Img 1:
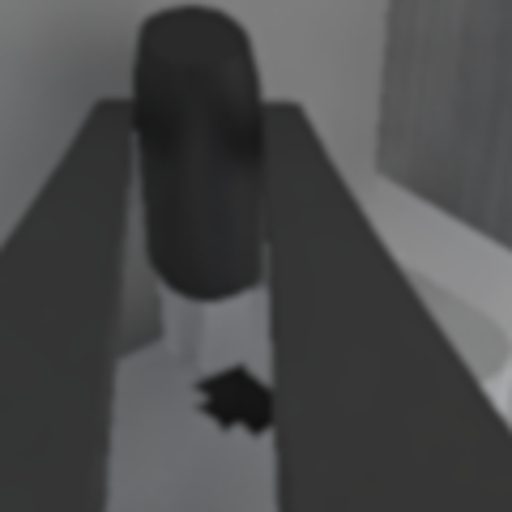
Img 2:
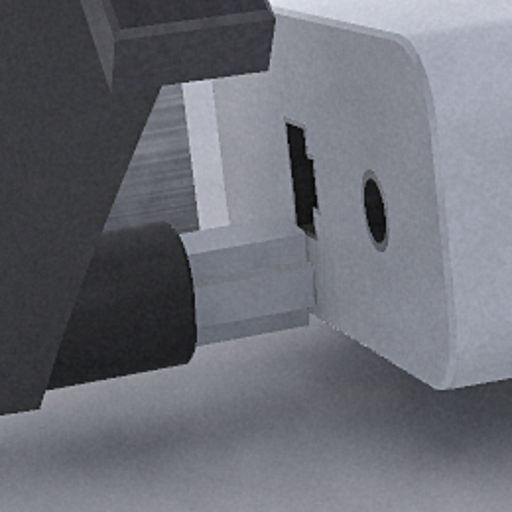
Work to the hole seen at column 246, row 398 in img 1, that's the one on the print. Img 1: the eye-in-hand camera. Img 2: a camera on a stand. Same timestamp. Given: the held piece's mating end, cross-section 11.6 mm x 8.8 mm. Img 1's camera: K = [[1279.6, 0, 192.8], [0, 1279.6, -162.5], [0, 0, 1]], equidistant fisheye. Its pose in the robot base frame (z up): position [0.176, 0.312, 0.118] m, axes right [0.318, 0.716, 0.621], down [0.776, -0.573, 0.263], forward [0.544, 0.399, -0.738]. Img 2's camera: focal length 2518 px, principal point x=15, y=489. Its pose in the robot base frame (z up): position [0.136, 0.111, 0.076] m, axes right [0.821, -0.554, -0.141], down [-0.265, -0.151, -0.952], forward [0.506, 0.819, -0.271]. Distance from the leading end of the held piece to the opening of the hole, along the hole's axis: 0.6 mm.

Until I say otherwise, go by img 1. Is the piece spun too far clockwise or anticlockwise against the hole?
clockwise

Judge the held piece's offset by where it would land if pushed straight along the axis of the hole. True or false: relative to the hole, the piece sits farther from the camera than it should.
True

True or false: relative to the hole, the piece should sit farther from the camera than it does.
False

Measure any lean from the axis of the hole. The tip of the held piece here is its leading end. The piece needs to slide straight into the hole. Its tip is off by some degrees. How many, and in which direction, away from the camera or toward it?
2 degrees, away from the camera.

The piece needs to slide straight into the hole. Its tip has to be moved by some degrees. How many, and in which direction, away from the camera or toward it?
2 degrees, toward the camera.
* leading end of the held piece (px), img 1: x=209, y=343
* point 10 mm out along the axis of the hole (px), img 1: x=247, y=344
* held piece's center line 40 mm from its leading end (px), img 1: x=197, y=105
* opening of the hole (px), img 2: x=300, y=178
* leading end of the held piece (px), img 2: x=299, y=269
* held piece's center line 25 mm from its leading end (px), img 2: x=96, y=307
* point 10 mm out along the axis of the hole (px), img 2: x=217, y=192
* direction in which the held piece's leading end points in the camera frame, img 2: [0.96, -0.19, 0.19]
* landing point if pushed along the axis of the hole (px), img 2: x=304, y=268
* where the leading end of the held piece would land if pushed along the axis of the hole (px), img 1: x=209, y=346
